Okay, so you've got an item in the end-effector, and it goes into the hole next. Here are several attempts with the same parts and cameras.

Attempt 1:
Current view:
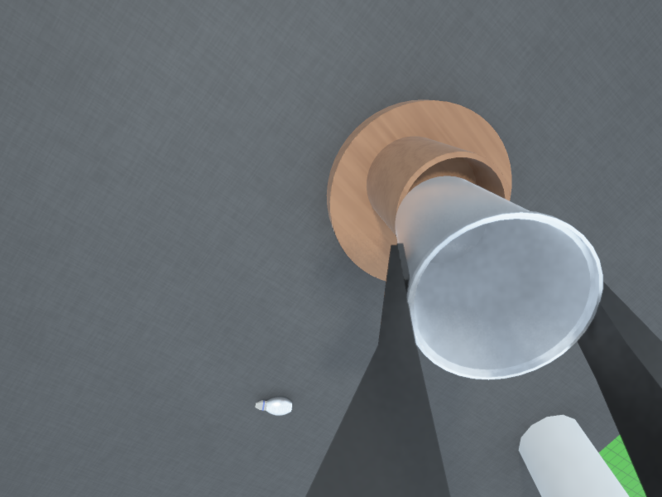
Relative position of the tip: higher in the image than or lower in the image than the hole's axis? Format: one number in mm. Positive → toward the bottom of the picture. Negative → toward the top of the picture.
+4
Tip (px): x=441, y=222
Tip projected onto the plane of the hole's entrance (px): x=439, y=220

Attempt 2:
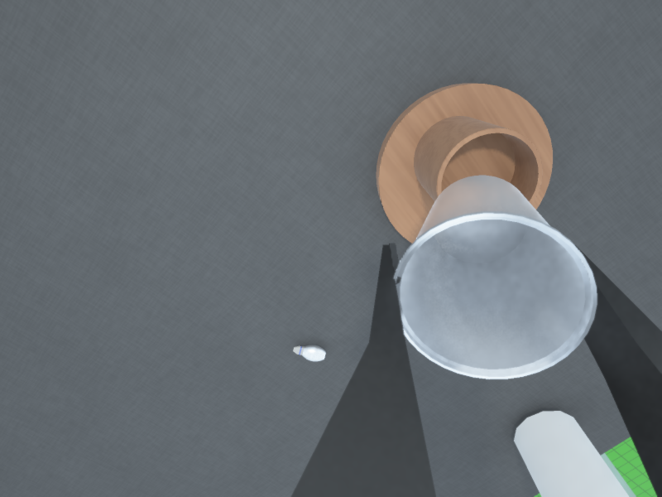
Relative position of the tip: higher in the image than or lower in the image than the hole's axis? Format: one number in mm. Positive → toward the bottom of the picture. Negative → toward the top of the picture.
+10
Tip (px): x=478, y=221
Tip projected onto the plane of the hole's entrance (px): x=456, y=199

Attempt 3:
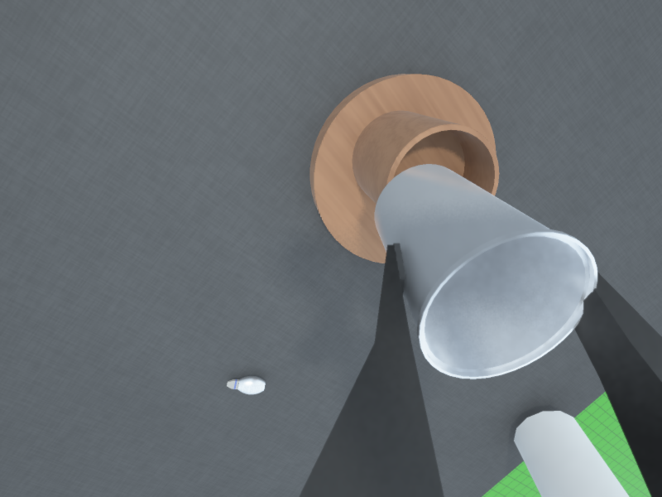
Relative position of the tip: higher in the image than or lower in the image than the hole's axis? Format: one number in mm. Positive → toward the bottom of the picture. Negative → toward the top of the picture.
+9
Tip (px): x=420, y=209
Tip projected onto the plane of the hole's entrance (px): x=416, y=206

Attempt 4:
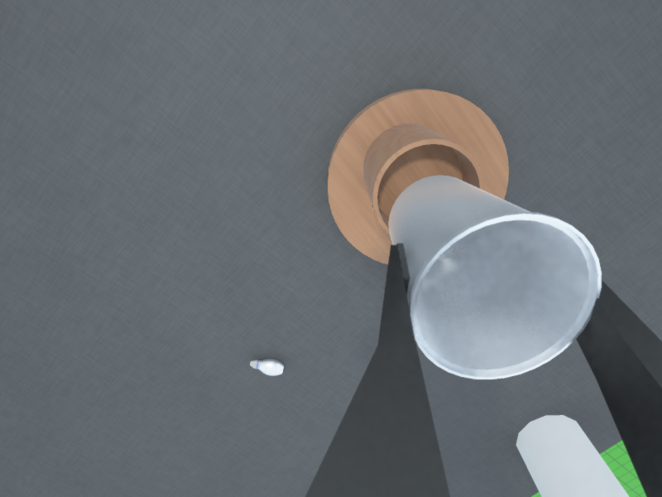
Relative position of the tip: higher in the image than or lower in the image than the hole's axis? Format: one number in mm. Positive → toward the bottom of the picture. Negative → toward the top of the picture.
+7
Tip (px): x=434, y=221
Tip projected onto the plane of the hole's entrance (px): x=426, y=209

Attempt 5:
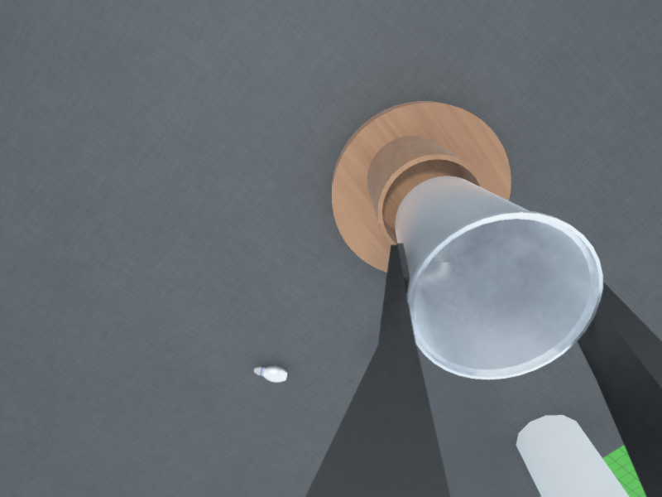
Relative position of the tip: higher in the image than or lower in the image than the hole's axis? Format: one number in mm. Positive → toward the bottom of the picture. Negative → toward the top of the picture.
0
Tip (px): x=441, y=222
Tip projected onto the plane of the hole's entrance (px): x=432, y=209

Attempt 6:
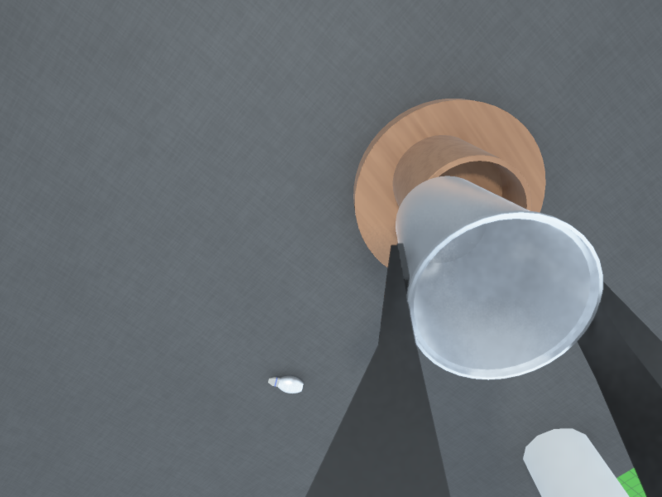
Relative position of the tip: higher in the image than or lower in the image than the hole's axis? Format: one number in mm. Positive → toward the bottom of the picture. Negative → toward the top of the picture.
+2
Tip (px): x=442, y=222
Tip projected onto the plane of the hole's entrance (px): x=440, y=220
